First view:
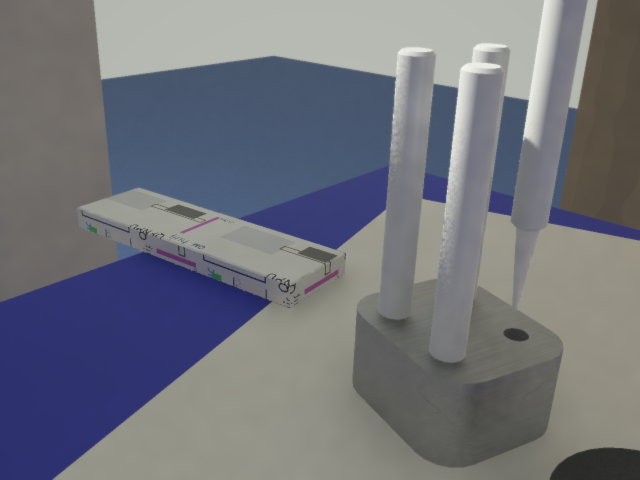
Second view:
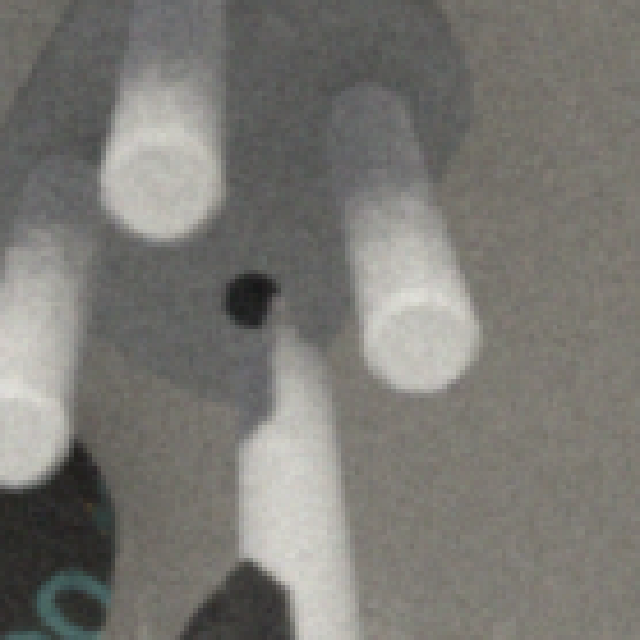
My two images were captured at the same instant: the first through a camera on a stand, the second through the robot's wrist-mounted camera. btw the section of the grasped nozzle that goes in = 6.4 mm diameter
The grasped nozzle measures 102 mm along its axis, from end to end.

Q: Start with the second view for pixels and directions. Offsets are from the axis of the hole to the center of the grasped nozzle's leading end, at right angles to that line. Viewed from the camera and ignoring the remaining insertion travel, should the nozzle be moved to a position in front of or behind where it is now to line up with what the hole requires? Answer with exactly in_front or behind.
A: behind

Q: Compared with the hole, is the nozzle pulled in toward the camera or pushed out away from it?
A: Pulled in

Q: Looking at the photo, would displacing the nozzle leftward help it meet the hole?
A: Yes
